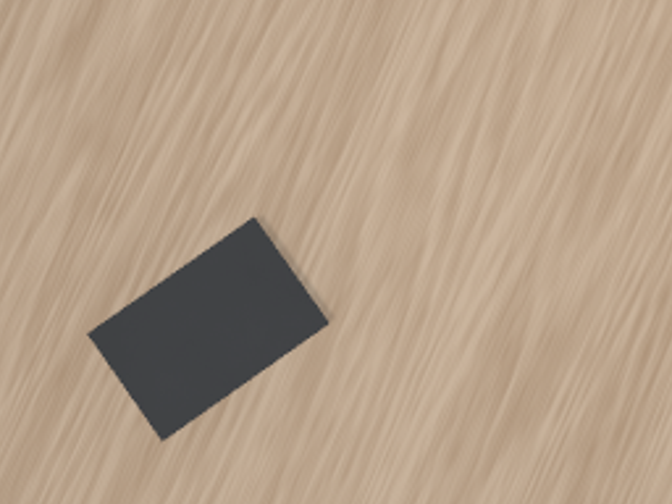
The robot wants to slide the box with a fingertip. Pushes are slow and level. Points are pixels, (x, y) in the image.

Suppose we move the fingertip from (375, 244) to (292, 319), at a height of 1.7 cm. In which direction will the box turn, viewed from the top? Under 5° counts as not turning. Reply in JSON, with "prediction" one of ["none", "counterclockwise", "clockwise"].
{"prediction": "clockwise"}
